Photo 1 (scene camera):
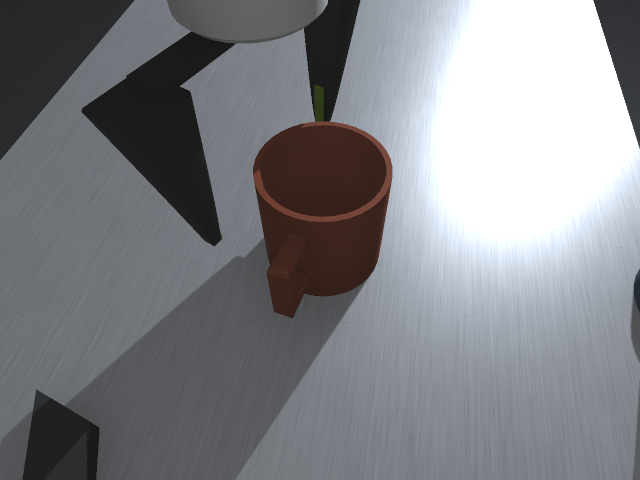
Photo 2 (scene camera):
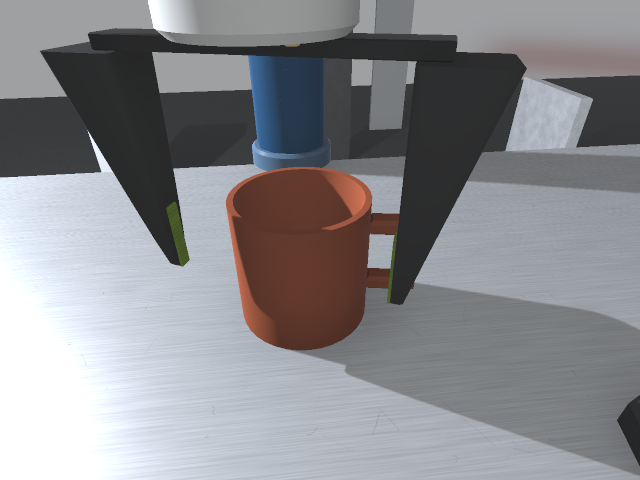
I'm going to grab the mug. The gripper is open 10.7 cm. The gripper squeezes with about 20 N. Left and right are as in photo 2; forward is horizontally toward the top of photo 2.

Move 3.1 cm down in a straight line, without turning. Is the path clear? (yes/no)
yes
